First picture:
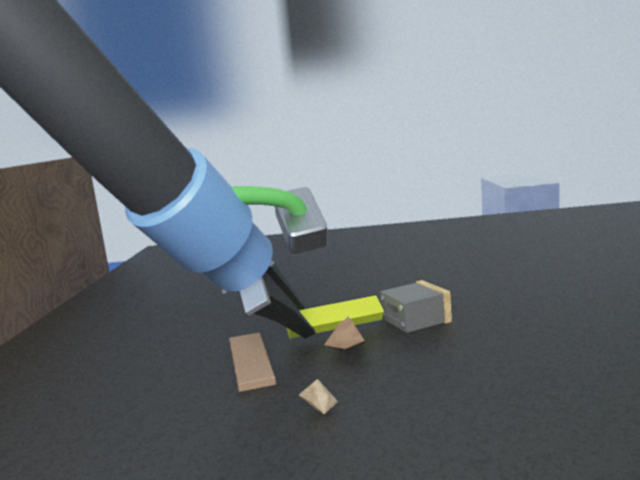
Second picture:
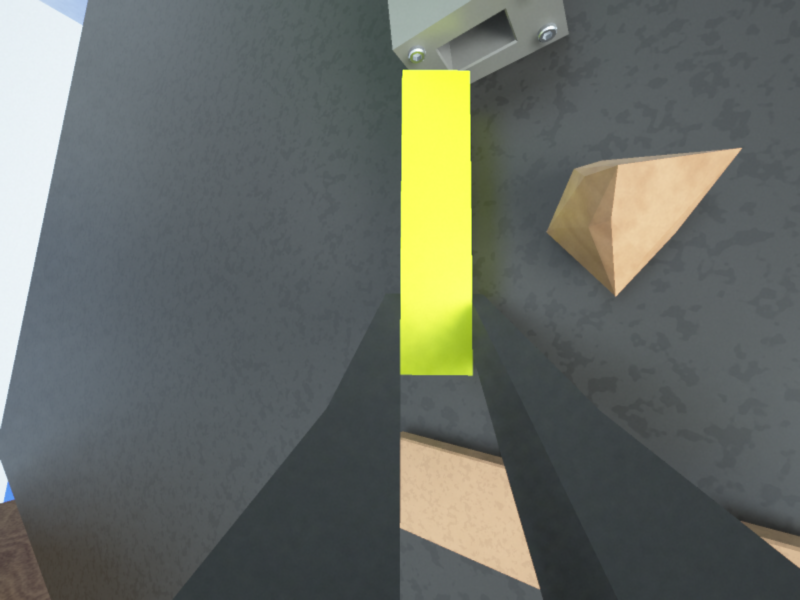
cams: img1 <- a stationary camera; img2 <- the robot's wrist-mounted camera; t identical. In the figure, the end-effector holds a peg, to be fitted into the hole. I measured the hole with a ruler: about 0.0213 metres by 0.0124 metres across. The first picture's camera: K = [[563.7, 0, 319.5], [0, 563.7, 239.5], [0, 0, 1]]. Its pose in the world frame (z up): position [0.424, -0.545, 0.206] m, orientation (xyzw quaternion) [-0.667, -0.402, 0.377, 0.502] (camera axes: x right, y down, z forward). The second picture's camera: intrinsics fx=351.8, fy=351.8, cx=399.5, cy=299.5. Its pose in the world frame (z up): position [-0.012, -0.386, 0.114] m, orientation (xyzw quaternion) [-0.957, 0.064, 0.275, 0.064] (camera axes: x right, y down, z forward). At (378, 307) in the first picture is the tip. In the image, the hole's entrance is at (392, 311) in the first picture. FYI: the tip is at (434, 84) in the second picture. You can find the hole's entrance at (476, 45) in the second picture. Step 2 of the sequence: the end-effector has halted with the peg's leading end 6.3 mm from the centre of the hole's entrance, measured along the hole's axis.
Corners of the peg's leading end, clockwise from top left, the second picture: (402, 70), (469, 70), (462, 96), (402, 96)
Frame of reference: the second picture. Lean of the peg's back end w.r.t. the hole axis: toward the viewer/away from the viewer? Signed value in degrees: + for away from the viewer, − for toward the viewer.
2
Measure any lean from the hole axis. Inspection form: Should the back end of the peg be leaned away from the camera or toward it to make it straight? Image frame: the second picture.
The back end should be leaned 2° toward the camera.
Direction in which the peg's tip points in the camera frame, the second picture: [0.01, -1.00, 0.10]
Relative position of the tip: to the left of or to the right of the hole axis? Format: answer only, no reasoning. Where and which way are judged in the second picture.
Left
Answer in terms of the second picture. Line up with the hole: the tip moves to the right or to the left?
Right
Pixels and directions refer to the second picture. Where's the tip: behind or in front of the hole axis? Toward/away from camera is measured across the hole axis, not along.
Behind
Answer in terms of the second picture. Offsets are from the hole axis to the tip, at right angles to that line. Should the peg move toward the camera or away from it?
toward
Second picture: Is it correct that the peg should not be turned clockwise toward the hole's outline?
Yes
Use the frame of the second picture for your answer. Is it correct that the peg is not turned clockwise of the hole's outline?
No
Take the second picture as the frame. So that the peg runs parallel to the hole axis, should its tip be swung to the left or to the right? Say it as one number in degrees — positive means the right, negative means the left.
-6
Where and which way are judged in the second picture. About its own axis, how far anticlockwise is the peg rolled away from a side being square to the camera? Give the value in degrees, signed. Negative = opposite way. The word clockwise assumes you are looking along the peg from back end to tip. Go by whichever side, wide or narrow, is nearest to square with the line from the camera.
-6
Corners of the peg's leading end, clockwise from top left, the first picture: (375, 295), (383, 311), (381, 319), (374, 303)
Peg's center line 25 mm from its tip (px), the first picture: (355, 312)
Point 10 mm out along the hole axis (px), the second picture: (480, 73)
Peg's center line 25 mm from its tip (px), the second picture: (434, 156)
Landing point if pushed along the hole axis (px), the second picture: (432, 67)
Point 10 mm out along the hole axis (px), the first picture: (383, 313)
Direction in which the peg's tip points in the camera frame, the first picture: [0.95, -0.16, 0.26]
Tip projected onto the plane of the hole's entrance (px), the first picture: (384, 306)
